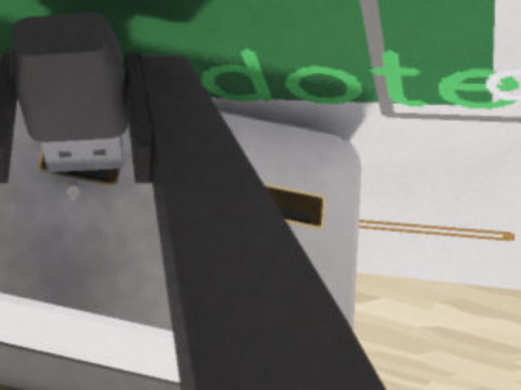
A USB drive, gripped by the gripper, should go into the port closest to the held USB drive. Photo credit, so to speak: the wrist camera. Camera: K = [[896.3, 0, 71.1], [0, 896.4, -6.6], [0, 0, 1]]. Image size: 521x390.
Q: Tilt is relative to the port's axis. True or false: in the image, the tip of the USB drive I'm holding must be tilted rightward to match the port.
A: False
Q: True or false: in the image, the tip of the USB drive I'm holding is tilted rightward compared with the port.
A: True
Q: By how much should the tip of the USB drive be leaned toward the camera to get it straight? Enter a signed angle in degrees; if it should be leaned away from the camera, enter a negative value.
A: -6.8°
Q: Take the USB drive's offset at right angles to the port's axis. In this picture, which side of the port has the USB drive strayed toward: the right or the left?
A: It has strayed toward the right.
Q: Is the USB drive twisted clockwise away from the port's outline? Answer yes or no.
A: No
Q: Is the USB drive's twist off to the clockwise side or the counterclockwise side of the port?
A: counterclockwise
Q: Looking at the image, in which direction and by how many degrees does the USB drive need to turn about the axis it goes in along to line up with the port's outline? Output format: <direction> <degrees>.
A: clockwise 12.5
